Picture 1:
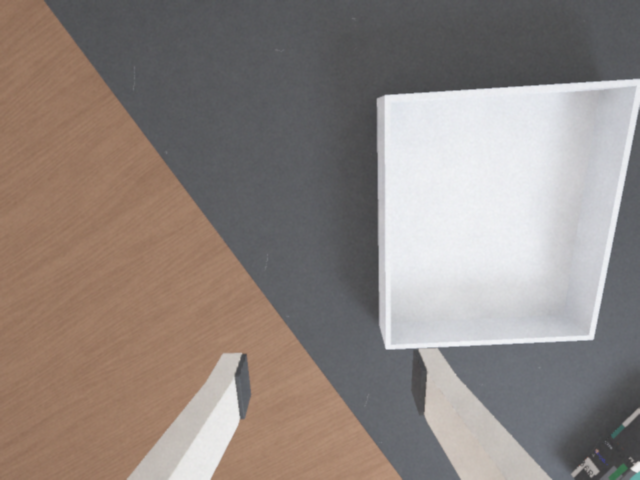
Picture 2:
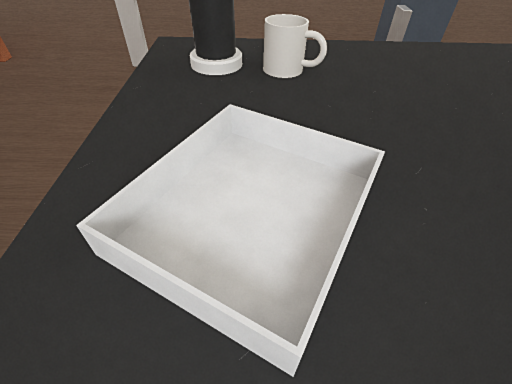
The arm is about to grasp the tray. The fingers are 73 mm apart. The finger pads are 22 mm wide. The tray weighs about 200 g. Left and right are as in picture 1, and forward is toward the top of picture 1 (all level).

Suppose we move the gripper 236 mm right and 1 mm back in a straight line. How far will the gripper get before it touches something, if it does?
All the way
